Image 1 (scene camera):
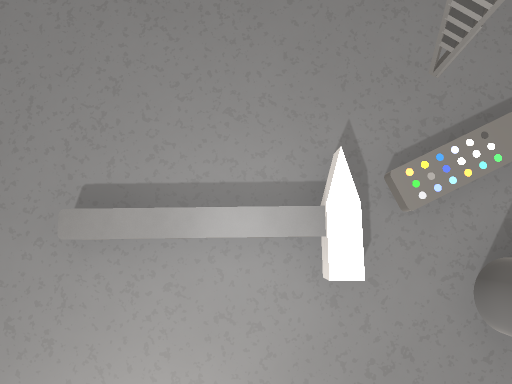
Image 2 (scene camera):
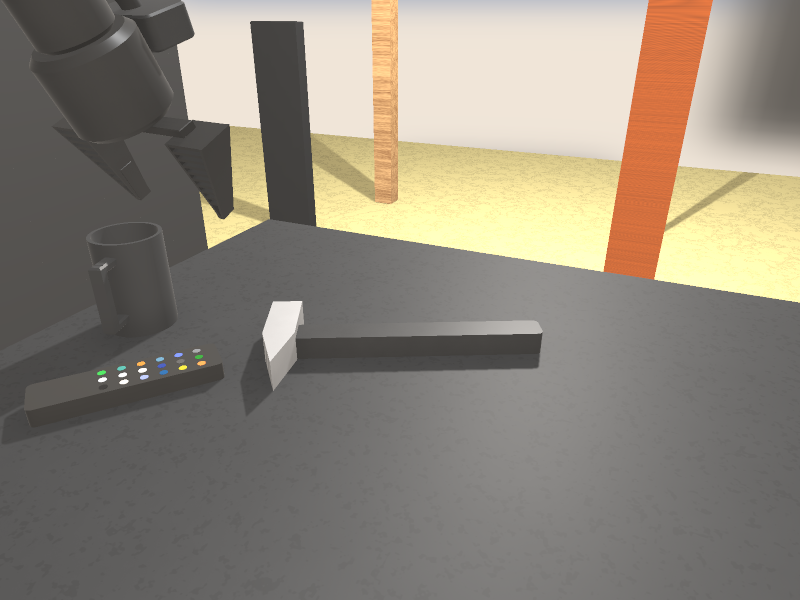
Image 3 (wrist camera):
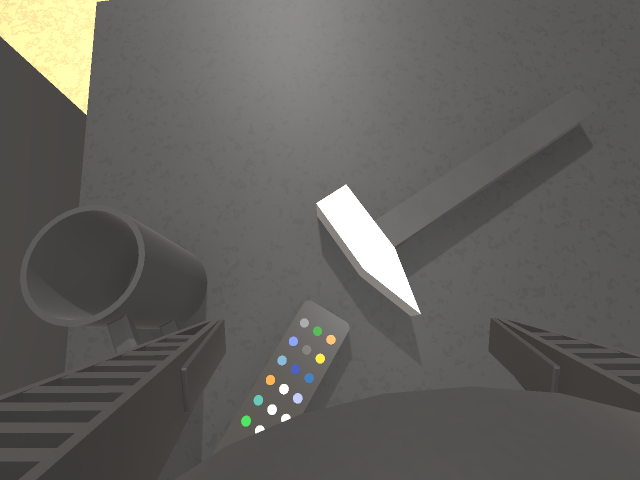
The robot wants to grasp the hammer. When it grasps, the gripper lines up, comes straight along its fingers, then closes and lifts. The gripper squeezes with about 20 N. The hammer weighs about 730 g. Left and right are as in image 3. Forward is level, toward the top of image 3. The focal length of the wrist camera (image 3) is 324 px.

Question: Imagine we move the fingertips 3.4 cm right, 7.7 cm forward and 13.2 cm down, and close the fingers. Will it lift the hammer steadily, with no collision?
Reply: No

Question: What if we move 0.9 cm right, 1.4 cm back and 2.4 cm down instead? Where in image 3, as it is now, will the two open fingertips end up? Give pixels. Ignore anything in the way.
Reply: [264, 372] and [488, 371]

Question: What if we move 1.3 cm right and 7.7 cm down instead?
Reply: [288, 335] and [445, 334]

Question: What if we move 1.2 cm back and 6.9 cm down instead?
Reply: [262, 357] and [429, 357]
